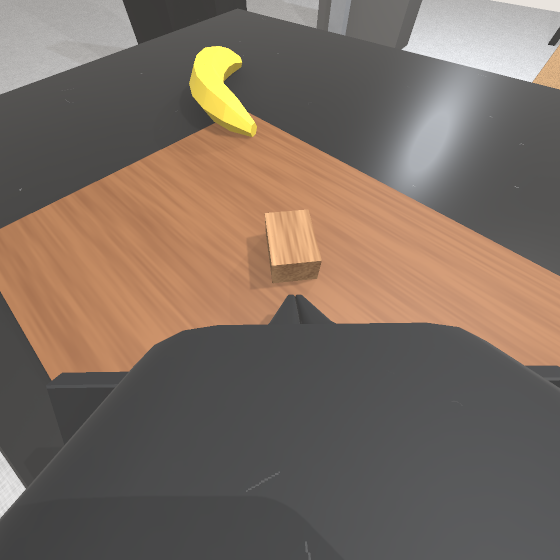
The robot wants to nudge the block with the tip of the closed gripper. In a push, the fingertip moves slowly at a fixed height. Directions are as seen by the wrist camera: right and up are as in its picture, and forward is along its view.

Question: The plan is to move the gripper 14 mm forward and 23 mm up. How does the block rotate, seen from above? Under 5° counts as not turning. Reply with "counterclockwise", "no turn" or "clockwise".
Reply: no turn

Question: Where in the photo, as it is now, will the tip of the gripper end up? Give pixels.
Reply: (293, 267)

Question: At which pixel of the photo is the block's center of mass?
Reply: (290, 245)
